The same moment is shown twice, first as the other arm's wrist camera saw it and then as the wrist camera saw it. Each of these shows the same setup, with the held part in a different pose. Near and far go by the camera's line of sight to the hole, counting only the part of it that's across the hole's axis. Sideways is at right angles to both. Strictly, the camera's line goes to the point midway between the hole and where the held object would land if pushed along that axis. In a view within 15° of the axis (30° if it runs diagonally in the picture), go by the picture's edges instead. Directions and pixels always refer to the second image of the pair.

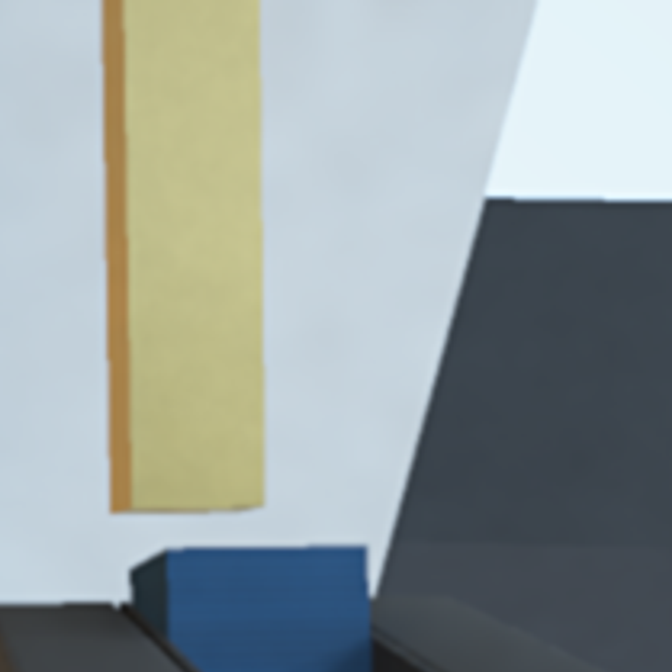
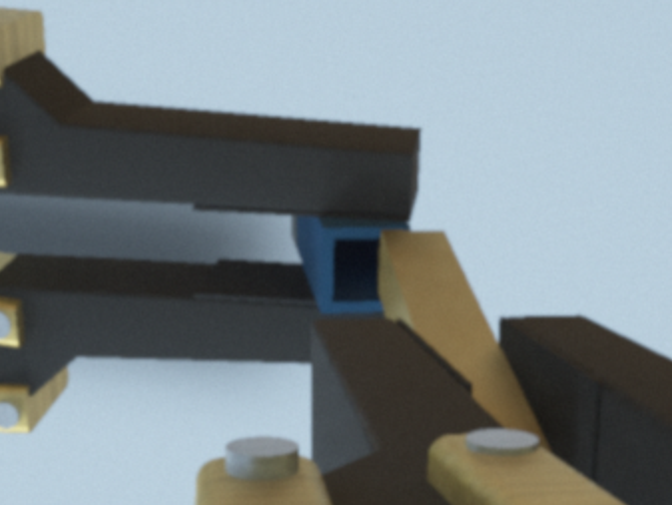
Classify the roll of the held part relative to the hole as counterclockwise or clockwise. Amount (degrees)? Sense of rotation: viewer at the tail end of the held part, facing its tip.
Clockwise, 1 deg
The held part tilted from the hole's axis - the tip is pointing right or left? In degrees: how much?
Right, 4 deg
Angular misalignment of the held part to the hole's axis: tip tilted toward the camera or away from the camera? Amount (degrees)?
Away, 2 deg
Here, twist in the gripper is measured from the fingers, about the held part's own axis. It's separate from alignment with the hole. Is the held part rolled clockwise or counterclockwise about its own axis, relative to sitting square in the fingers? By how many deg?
0 deg

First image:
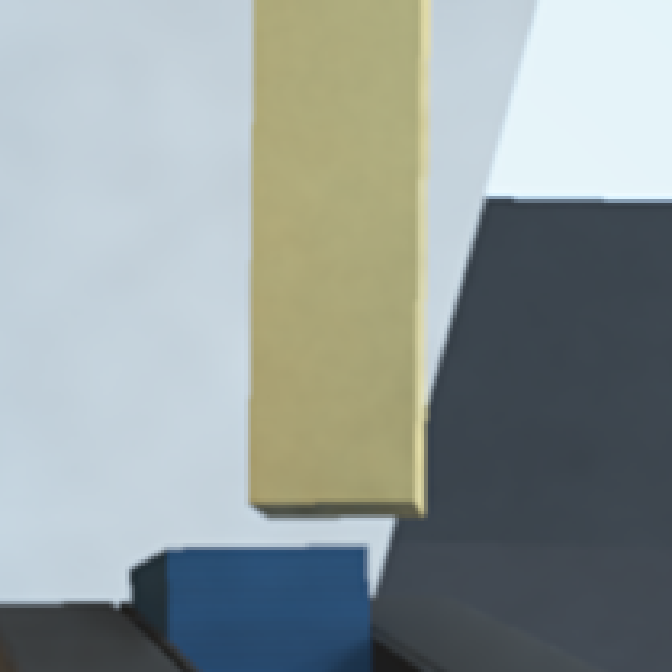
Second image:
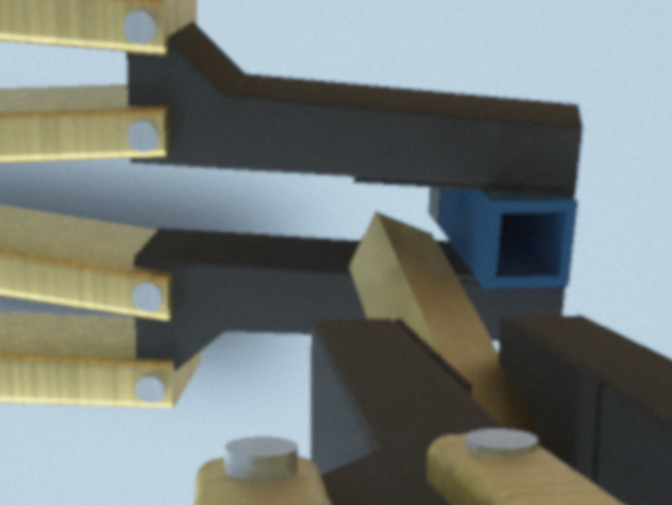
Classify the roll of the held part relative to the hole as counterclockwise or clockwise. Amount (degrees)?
Clockwise, 21 deg
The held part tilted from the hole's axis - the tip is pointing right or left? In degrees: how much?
Right, 2 deg
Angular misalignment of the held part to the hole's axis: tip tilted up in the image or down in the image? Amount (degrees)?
Up, 2 deg
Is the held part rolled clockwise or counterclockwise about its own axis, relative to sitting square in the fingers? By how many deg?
Clockwise, 21 deg
